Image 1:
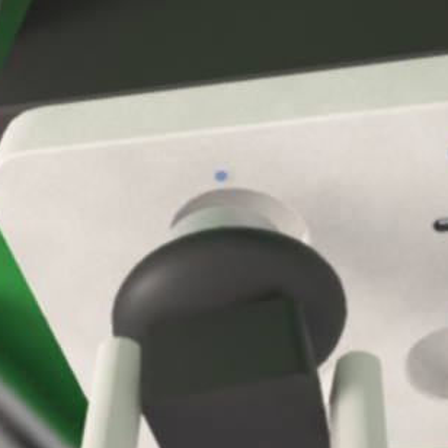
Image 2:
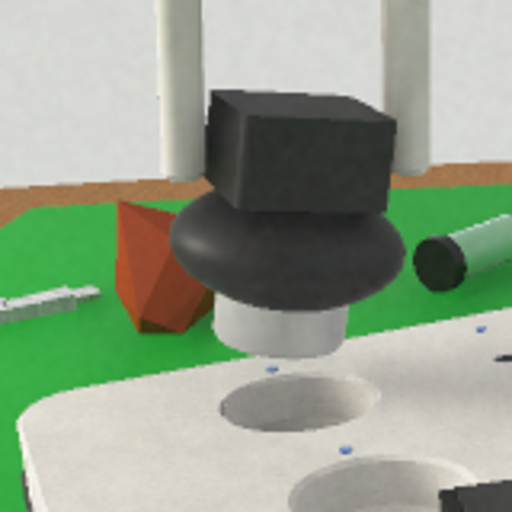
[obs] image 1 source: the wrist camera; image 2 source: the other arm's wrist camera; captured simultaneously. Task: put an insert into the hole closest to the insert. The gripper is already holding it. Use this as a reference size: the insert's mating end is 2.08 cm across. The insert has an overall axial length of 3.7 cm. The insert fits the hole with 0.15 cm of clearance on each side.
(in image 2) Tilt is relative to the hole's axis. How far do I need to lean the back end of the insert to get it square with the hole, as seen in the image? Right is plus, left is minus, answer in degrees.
-11°
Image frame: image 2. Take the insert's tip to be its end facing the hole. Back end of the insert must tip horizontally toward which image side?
Left
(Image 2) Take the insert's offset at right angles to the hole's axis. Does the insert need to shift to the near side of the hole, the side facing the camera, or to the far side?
near
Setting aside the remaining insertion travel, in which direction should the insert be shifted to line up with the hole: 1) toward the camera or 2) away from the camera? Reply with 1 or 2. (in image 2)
1
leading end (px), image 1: (222, 250)
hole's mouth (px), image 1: (239, 242)
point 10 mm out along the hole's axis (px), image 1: (233, 283)
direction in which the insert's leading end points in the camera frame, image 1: [-0.07, -0.75, 0.66]
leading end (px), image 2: (278, 337)
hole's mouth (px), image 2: (299, 400)
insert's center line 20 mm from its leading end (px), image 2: (290, 214)
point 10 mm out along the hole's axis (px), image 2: (293, 339)
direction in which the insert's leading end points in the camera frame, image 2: [-0.10, 0.96, 0.26]
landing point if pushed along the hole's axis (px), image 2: (283, 388)
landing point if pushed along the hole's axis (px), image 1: (227, 215)
